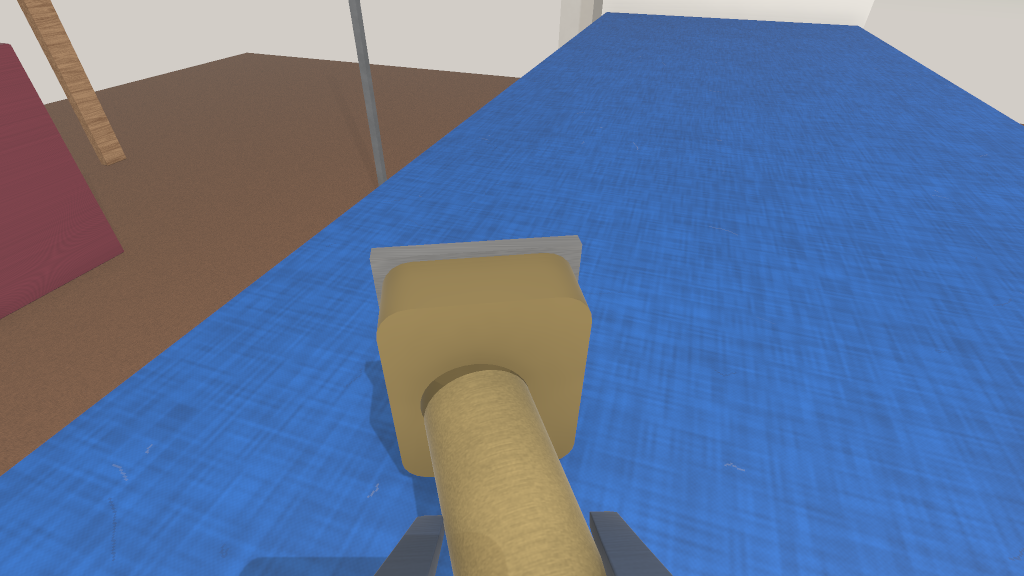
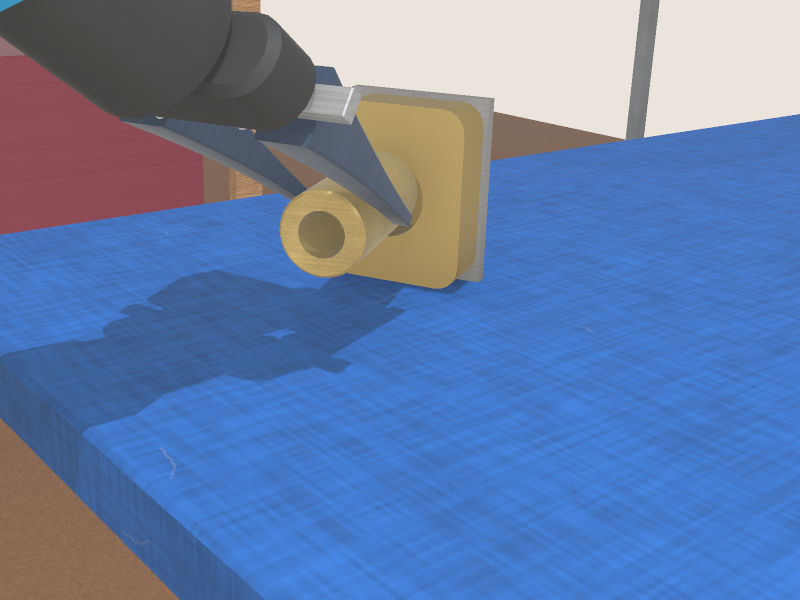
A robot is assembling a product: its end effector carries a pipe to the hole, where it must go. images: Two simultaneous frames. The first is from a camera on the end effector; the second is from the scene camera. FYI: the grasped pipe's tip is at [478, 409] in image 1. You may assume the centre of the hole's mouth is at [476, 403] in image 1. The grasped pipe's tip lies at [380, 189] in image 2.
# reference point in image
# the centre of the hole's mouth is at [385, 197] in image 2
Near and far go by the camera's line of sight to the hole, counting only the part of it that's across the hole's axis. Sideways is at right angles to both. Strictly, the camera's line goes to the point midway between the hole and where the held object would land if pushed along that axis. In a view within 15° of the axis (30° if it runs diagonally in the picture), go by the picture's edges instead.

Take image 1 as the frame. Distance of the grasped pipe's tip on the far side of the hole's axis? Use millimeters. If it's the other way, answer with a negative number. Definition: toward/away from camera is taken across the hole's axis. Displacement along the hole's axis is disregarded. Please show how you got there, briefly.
Image 1: tip at [478, 409], hole at [476, 403]
Image 2: tip at [380, 189], hole at [385, 197]
Let g be the gap along the axis, d the offset away from image 1's camera, and s the offset to the right in image 1
s ≈ 0.5 mm
In image 1 it looks 2.0 mm out along the axis: 0.76 g + 0.65 d = 2.0
In image 2 it looks -3.8 mm across the axis (down is positive): 0.88 d + 0.48 s = -3.8
Solving: g = 6.6 mm, d = -4.6 mm
=> -4.6
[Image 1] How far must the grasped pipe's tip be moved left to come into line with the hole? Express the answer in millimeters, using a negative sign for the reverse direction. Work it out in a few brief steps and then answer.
Tip at [478, 409], hole at [476, 403]
Gap along the axis ≈ 6.6 mm
Pushed straight in, it lands at [476, 393]
Its miss has a component of 1.7 px right
Scale that way ≈ 3.09 px/mm
Offset = 1.7 / 3.09 = 0.6 mm
=> 0.6
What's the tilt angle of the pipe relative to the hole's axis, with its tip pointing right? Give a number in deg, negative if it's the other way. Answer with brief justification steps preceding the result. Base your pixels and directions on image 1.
Tip at [478, 409]
30 mm back along its center line: [505, 496]
If it were straight, that would be at [488, 500]
The difference has a component of 17.1 px right
At about 3.82 px/mm, that's 17.1 / 3.82 = 4.5 mm
Its rear end leans asin(4.5 / 30) = 9° that way, so its tip points left
=> -9
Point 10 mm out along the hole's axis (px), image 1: [478, 428]
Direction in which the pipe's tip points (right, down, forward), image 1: [-0.29, -0.57, 0.77]
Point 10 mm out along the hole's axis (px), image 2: [375, 201]
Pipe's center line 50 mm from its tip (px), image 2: [343, 217]
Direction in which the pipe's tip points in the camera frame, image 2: [0.27, -0.31, 0.91]
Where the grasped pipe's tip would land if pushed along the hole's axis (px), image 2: [386, 186]
